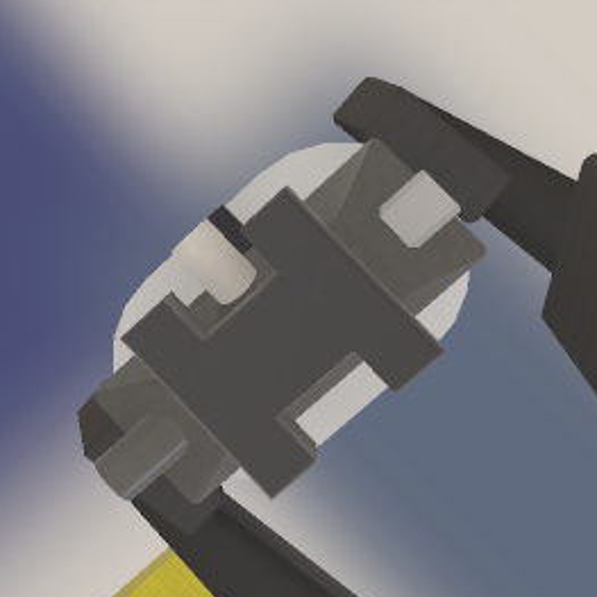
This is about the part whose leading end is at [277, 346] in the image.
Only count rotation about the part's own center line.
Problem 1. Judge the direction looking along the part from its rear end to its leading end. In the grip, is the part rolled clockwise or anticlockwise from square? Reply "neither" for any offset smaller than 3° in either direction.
Anticlockwise
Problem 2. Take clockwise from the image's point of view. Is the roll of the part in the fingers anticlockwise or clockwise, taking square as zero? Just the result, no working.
Clockwise
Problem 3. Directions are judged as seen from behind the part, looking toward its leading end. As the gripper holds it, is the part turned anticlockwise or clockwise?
Anticlockwise
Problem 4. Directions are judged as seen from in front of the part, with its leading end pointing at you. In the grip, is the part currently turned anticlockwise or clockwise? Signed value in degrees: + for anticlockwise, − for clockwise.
-6.8
